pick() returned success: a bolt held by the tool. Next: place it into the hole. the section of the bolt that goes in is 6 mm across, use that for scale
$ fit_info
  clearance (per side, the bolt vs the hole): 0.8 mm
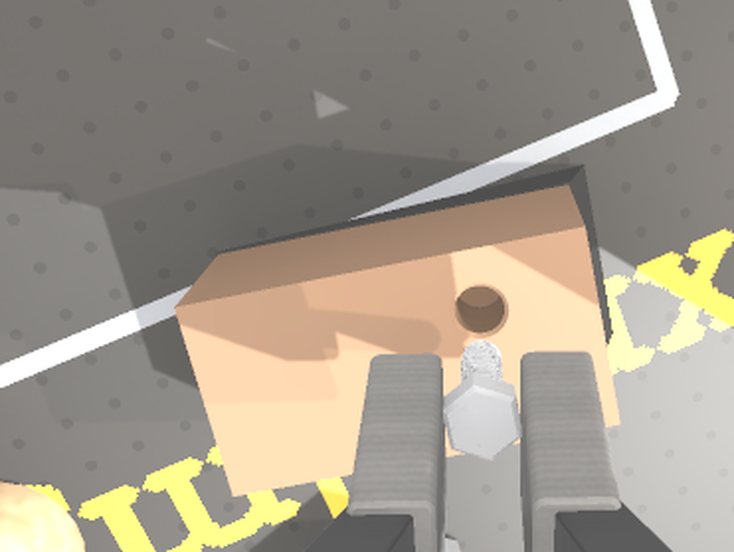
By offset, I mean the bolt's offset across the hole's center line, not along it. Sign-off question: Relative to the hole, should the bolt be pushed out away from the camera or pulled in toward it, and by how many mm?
In toward the camera, 5.3 mm
